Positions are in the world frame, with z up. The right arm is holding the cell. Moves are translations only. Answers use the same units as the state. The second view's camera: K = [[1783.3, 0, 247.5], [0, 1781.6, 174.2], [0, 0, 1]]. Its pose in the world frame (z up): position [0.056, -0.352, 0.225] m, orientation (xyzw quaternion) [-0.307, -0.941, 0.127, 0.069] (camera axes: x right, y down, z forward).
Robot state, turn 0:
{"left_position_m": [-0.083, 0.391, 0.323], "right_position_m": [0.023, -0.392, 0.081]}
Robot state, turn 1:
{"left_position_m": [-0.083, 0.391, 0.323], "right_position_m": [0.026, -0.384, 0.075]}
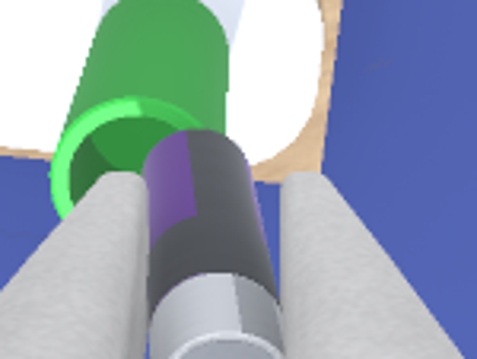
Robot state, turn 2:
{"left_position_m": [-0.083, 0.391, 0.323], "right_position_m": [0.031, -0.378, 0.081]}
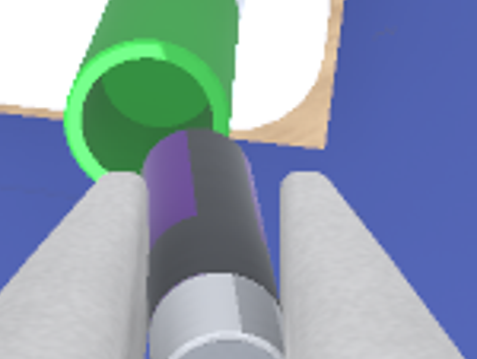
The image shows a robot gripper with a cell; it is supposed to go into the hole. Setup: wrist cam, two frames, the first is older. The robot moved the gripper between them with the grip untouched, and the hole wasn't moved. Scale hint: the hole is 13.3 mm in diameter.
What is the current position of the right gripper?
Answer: [0.031, -0.378, 0.081]
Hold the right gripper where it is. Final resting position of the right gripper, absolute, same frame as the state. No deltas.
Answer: [0.031, -0.378, 0.081]
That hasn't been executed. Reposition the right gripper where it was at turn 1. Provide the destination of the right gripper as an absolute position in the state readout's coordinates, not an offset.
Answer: [0.026, -0.384, 0.075]
